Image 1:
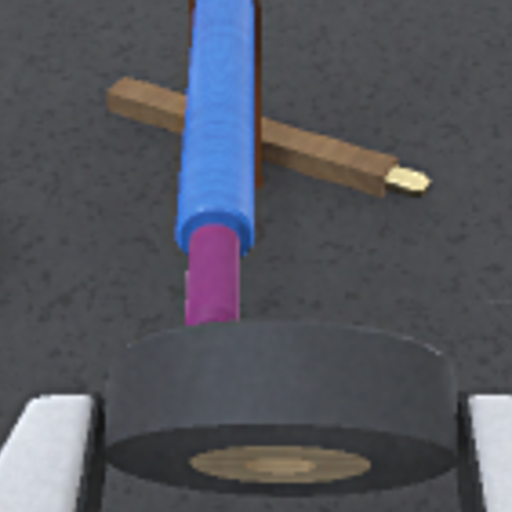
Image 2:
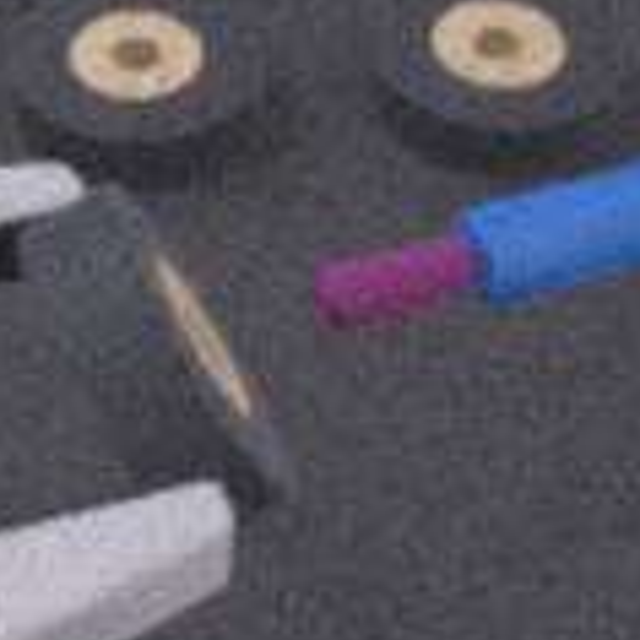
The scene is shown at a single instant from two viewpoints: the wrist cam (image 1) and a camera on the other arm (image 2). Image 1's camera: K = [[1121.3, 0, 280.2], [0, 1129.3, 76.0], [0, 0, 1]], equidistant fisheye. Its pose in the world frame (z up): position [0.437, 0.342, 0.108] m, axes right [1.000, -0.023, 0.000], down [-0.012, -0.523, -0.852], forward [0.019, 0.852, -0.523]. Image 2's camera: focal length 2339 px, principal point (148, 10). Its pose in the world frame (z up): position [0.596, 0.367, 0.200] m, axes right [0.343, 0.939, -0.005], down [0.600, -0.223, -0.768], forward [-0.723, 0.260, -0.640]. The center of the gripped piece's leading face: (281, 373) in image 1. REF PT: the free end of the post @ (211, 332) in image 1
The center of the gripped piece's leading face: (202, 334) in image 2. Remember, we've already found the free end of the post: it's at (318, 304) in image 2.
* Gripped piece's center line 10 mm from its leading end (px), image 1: (280, 459)
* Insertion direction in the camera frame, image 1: [-0.02, -0.52, 0.85]
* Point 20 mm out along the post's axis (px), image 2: (153, 350)
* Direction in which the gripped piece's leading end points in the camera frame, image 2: [0.85, -0.53, -0.08]
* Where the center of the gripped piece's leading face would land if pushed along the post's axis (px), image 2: (355, 292)
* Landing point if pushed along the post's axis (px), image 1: (278, 270)
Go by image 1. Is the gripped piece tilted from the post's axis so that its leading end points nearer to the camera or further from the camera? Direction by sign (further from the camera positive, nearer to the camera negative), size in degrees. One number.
-27
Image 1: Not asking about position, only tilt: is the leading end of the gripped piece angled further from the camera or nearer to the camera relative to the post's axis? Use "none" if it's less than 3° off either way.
Nearer
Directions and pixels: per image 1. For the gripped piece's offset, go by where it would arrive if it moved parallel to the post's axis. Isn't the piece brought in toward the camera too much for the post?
Yes
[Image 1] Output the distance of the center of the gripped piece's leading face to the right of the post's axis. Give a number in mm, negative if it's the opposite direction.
8.5
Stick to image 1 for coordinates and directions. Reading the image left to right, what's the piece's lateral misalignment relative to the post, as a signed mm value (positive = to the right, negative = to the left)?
+8.5 mm
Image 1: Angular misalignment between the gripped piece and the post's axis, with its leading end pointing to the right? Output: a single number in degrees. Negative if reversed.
1
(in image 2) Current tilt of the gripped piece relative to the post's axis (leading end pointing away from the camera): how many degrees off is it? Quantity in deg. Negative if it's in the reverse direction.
-23
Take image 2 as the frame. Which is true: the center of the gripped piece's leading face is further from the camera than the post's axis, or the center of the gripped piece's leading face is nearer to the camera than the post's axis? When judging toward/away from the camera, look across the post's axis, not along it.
Nearer
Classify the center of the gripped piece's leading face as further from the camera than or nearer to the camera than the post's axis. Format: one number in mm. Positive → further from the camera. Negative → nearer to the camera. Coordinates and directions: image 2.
-13.8
